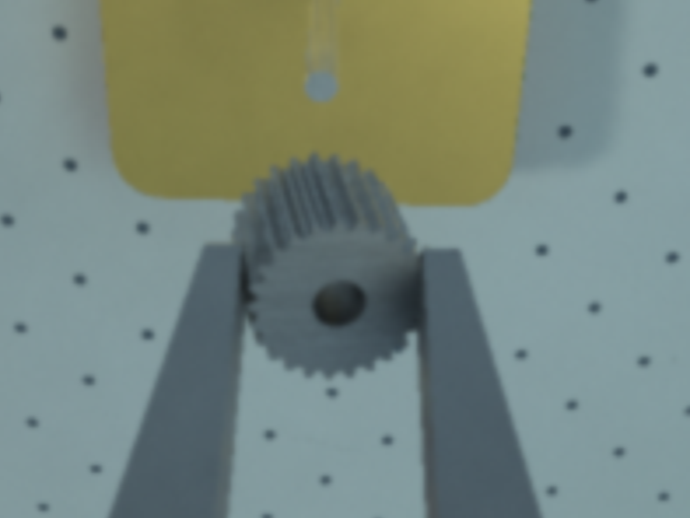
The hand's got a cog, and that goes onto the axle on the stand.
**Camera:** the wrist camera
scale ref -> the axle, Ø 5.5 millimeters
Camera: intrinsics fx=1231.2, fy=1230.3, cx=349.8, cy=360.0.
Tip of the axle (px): (321, 86)
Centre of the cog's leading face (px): (315, 230)
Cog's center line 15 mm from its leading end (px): (333, 285)
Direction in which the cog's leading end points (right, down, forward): [-0.18, -0.56, 0.81]
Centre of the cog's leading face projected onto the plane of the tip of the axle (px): (320, 108)
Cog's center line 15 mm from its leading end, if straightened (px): (312, 284)

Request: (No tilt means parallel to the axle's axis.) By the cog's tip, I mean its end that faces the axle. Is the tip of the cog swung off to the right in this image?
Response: No.

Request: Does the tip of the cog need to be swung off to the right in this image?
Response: Yes.

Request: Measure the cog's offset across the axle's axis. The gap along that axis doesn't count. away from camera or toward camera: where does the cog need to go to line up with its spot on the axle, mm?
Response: toward camera, 4 mm

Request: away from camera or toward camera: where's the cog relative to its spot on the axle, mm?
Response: away from camera, 4 mm
